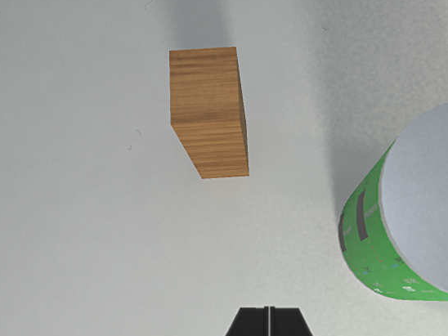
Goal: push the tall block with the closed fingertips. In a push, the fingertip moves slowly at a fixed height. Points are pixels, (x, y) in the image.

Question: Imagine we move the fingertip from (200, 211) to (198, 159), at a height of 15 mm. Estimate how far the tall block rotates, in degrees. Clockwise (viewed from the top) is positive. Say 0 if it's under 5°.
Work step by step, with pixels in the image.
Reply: In the image, it goes mostly up.
The center of mass is at (216, 124). Projected to the push's height, it's at (221, 143).
The push's line passes left of the center of mass.
Pushing up, left of the center of mass, turns it clockwise.
Answer: 14
